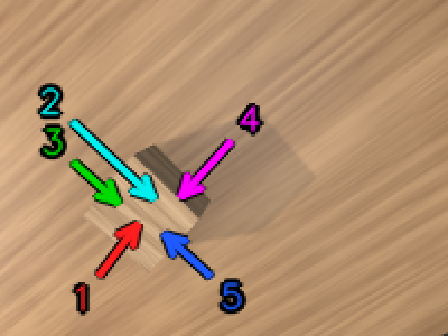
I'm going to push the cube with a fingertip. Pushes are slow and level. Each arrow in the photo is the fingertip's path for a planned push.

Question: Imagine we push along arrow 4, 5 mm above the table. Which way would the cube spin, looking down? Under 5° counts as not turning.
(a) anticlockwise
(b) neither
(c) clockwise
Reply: c
